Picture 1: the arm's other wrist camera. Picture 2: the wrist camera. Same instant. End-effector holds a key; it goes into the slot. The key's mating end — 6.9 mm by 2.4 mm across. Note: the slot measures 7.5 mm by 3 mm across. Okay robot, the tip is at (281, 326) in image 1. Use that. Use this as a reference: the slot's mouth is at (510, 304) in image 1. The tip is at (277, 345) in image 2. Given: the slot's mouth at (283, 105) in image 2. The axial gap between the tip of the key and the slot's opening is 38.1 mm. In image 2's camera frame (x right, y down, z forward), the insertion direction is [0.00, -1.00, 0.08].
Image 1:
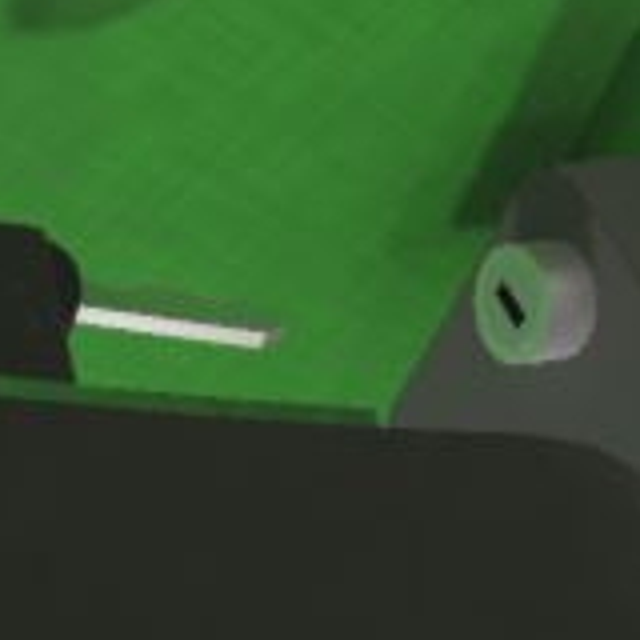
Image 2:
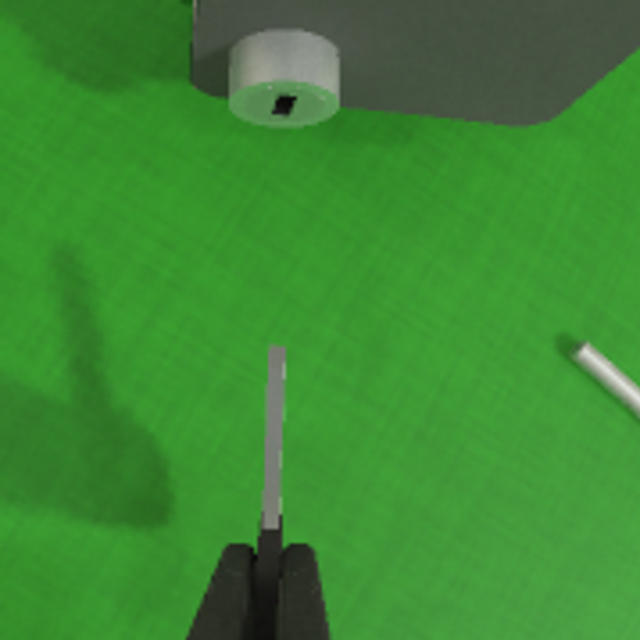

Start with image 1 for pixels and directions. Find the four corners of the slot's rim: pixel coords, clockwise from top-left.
(503, 278), (526, 317), (517, 331), (494, 292)
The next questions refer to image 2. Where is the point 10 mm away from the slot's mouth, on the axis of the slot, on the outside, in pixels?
(283, 163)
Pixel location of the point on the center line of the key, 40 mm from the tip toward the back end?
(268, 595)
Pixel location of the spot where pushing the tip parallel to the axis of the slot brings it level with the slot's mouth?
(279, 105)
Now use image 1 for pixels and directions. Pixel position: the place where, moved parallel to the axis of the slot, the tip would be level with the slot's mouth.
(512, 301)
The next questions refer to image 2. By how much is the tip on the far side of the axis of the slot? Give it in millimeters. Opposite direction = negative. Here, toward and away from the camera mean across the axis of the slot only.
-0.1
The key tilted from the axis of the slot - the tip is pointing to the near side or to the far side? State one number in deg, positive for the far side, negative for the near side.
-16
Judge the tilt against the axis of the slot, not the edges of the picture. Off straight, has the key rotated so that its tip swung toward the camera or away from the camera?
Toward the camera
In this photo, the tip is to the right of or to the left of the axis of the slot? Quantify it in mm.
left, 0.7 mm
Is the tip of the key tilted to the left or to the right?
The tip is tilted to the right.
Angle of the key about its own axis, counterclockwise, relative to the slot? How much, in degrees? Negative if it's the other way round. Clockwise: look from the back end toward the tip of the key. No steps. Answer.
10
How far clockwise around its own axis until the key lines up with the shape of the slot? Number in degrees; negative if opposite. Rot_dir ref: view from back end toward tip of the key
10
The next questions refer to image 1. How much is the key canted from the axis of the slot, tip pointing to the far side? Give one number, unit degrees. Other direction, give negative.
-10
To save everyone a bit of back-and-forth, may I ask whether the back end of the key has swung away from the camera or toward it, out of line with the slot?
Away
